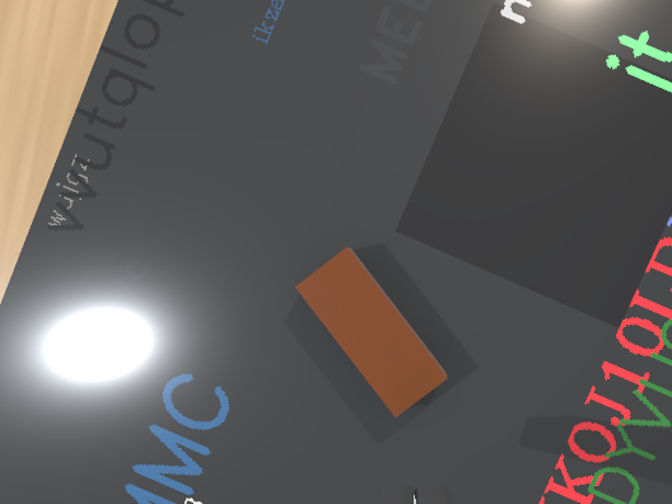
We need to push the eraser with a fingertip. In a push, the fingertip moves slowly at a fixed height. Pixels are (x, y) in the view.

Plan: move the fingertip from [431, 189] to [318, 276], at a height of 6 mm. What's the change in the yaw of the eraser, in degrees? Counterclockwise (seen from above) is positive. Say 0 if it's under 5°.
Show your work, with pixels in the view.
In the view, it goes mostly left.
The center of mass is at [373, 330].
The push's line passes above the center of mass.
Pushing left, above the center of mass, turns it counterclockwise.
Answer: 34
